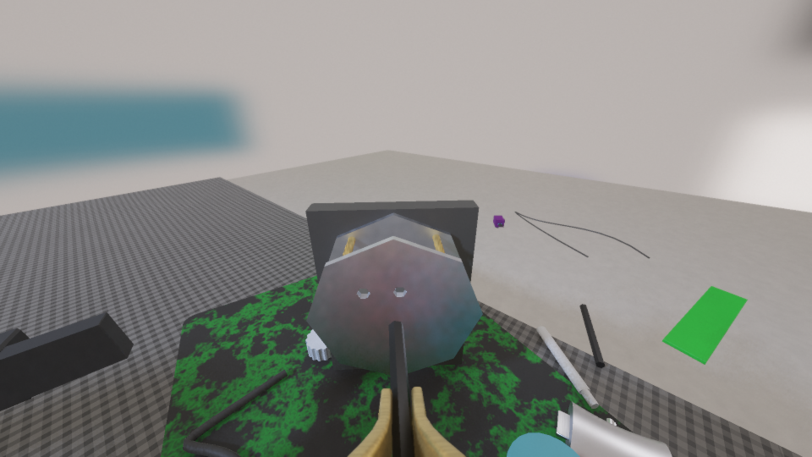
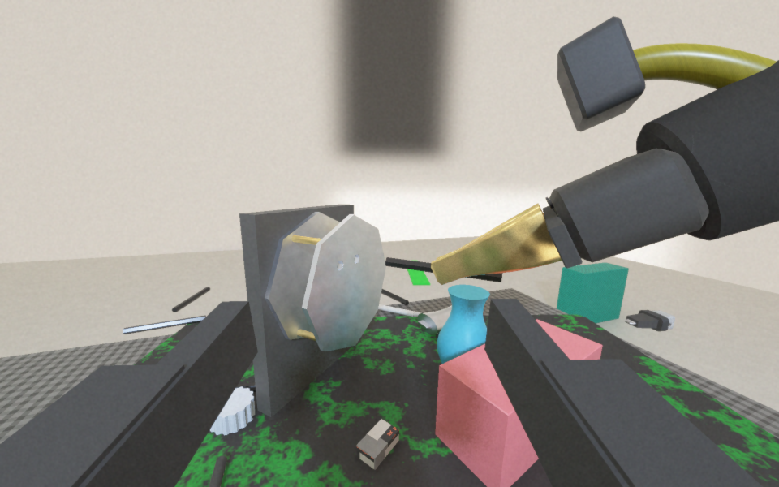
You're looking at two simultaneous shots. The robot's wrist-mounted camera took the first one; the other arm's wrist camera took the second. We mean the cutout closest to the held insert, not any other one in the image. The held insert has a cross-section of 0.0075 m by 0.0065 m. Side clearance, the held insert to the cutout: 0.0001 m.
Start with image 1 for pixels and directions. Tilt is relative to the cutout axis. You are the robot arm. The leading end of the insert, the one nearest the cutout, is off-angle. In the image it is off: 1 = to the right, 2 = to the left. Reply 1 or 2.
2
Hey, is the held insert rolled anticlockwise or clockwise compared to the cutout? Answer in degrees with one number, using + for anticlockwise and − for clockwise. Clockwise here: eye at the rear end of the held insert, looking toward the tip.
-15
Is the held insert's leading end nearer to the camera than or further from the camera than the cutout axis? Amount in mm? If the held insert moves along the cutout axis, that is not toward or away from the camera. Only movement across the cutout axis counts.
Nearer, 2 mm
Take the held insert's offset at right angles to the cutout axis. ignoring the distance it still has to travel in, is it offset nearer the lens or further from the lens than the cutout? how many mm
nearer the lens, 2 mm
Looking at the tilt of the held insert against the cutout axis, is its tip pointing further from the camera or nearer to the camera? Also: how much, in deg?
0°
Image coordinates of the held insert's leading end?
(396, 326)
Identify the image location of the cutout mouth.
(400, 292)
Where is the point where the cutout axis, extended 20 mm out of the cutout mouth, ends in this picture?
(400, 316)
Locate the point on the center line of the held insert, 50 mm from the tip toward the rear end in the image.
(403, 443)
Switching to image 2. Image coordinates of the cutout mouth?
(356, 258)
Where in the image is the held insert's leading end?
(387, 261)
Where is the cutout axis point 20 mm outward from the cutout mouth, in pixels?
(378, 262)
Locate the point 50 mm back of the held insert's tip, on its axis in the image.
(455, 271)
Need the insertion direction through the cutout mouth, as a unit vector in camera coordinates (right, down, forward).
[-0.89, -0.11, 0.44]
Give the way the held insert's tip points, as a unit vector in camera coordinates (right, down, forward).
[-0.91, -0.10, 0.40]
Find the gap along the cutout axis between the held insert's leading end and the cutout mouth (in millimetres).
28 mm
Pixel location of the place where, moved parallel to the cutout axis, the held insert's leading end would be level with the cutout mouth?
(354, 256)
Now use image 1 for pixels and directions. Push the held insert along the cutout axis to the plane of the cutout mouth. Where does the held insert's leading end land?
(395, 289)
